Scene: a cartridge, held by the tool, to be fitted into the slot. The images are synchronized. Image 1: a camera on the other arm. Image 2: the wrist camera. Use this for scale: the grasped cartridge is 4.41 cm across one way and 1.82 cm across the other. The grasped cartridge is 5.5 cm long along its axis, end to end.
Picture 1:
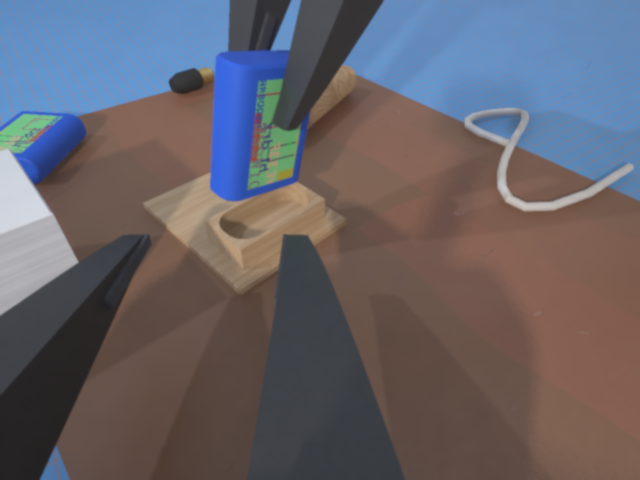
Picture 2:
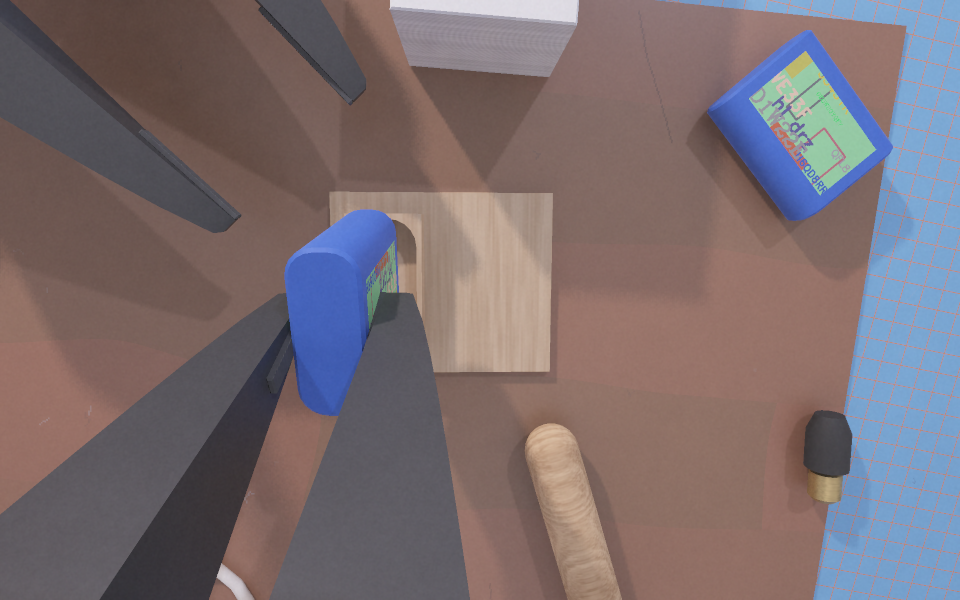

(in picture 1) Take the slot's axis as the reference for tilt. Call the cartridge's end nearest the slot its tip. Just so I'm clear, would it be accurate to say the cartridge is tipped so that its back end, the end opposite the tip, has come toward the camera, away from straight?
No

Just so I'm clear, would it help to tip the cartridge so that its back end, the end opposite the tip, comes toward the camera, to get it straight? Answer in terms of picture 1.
Yes

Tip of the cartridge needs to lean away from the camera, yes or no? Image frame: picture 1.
Yes

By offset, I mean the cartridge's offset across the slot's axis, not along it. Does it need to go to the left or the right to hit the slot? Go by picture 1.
right

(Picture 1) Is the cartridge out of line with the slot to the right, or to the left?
left

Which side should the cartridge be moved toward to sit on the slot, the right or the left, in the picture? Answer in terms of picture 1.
right

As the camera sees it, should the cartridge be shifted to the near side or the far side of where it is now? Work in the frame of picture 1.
the far side

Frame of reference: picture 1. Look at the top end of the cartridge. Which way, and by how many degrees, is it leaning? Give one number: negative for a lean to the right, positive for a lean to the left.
-10°

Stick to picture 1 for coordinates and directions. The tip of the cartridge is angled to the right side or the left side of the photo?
It is angled to the left side.
